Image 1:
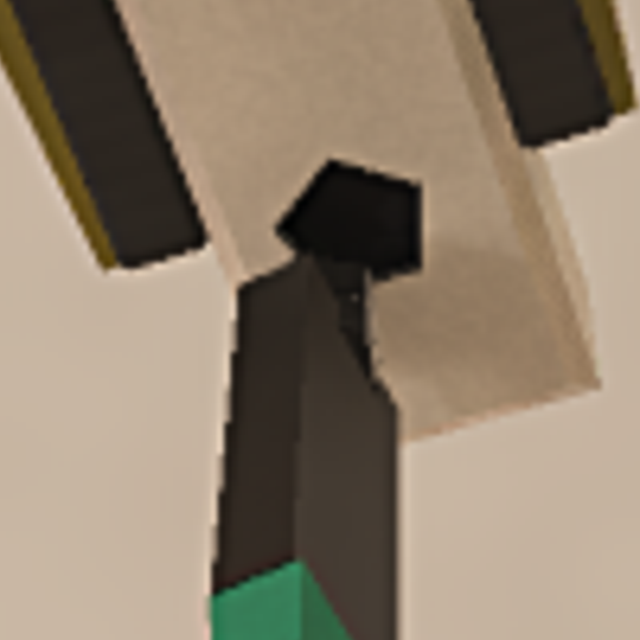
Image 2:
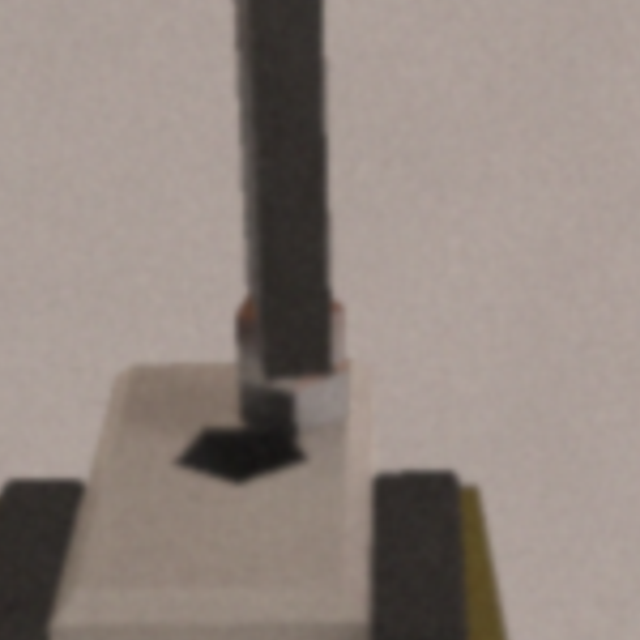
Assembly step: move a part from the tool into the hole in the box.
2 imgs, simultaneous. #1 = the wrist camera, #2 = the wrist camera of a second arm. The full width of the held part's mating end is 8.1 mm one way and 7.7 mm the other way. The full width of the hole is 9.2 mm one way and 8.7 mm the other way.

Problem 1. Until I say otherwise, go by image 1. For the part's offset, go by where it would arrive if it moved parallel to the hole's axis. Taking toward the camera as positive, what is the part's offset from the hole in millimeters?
-4.9 mm

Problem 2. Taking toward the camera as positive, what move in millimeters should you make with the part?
4.9 mm
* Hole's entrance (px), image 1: [354, 228]
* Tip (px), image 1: [322, 304]
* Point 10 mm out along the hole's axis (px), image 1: [355, 303]
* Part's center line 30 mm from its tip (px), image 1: [310, 553]
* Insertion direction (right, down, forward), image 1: [0.04, -0.53, 0.84]
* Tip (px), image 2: [291, 413]
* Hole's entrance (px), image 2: [242, 452]
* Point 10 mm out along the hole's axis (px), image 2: [233, 327]
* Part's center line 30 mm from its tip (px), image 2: [277, 25]
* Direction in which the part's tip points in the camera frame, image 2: [0.06, 0.91, 0.42]
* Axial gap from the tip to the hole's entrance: 1.1 mm
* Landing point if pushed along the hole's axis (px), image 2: [292, 426]
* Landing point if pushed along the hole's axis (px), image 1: [322, 295]
